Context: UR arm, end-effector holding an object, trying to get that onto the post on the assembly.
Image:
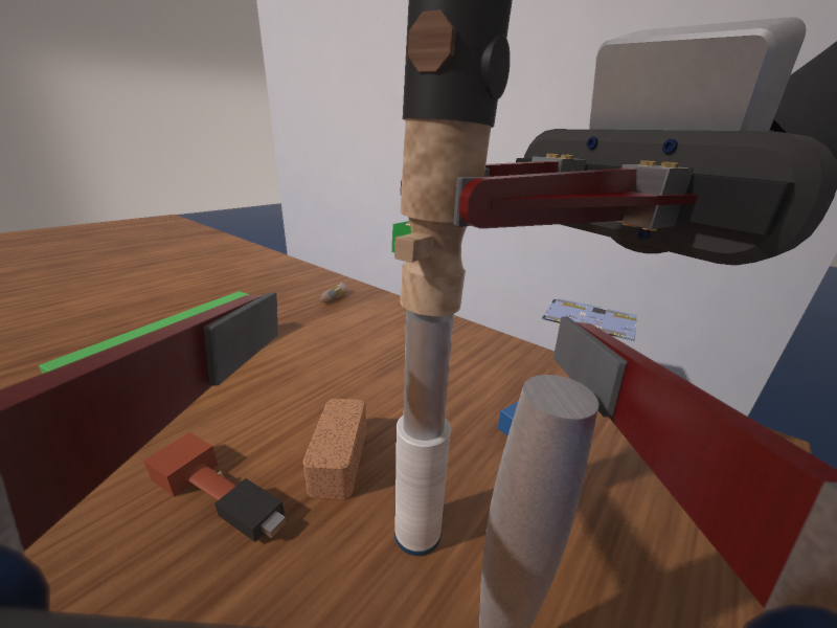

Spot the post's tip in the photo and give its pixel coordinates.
(430, 312)
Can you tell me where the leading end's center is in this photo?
(430, 304)
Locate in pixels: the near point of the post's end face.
(429, 322)
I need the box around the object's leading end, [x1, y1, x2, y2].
[400, 293, 460, 316]
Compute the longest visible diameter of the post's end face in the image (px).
48 px
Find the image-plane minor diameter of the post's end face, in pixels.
20 px
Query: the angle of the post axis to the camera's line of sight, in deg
65.4°
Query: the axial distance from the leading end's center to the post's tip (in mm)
3.1 mm
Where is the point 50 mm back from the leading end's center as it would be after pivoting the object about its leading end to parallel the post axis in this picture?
(438, 149)
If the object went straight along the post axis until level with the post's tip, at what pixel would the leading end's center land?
(429, 312)
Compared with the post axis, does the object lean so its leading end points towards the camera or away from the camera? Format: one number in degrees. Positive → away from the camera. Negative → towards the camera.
-1.6
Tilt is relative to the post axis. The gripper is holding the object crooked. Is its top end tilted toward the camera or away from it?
away
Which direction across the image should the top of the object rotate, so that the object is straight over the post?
Left
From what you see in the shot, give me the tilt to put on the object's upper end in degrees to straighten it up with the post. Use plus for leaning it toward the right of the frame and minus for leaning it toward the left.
-2.2°
